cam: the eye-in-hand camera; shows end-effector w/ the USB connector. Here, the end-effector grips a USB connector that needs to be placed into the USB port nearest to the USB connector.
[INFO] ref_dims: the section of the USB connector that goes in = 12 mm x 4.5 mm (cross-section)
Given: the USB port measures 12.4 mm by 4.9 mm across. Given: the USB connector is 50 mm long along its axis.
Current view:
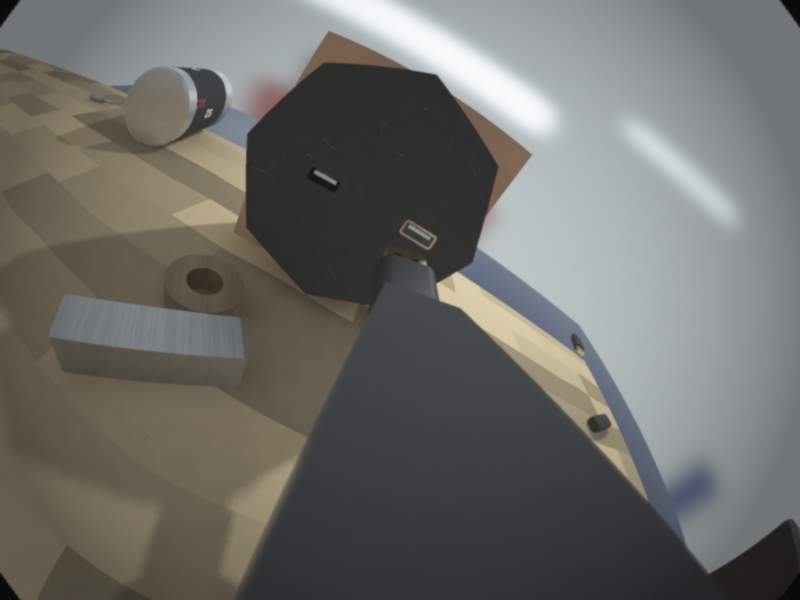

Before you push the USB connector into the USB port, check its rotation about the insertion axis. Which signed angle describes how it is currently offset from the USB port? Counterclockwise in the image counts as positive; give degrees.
+12°

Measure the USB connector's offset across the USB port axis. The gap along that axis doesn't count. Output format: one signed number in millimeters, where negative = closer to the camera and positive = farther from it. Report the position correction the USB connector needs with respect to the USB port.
2.5

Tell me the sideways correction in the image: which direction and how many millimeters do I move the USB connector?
Right, 4.4 mm

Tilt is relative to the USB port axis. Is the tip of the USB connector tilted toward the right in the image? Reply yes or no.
no

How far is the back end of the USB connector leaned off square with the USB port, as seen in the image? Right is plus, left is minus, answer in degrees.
3°

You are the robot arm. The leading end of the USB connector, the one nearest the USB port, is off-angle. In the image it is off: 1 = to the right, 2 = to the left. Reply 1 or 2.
2
